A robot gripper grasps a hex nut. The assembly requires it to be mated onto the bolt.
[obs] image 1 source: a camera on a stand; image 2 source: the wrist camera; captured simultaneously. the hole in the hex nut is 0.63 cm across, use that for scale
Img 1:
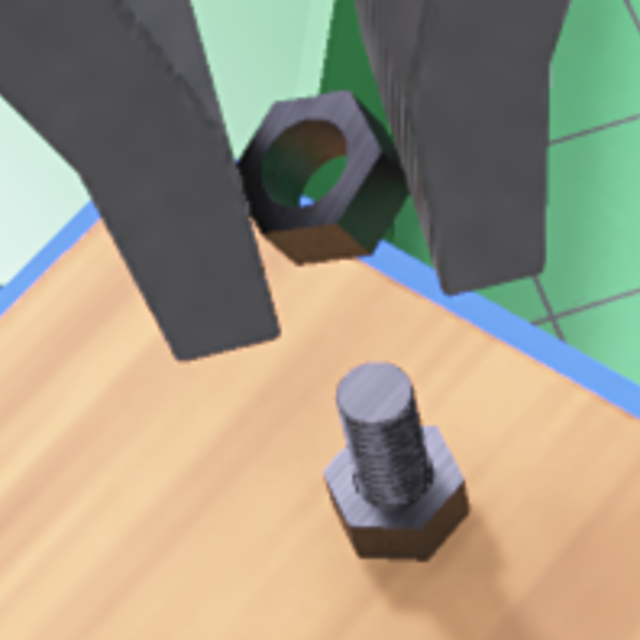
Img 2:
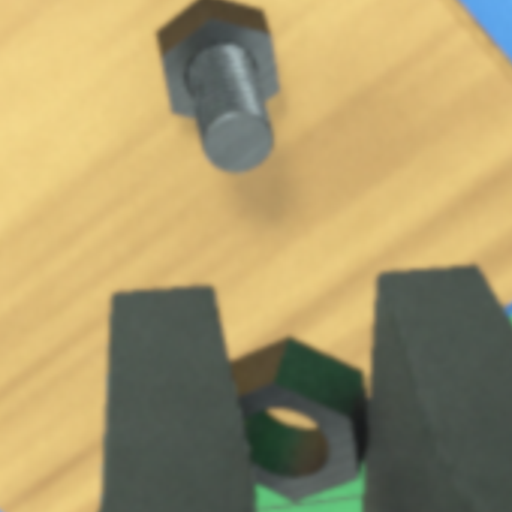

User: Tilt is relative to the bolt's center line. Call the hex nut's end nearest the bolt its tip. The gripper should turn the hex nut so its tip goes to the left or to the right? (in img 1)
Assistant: So the tip goes to the left.
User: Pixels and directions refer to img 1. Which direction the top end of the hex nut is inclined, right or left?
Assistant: It is inclined to the left.
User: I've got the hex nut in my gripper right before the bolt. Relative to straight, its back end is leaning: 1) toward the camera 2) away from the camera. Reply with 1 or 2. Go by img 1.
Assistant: 1
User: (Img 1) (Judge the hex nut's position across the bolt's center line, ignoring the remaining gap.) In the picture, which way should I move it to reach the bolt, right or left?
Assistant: left
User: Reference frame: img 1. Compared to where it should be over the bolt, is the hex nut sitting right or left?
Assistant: right
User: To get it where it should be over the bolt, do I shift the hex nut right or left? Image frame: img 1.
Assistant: left
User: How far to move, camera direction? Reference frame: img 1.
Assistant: 3.6 mm away from the camera.
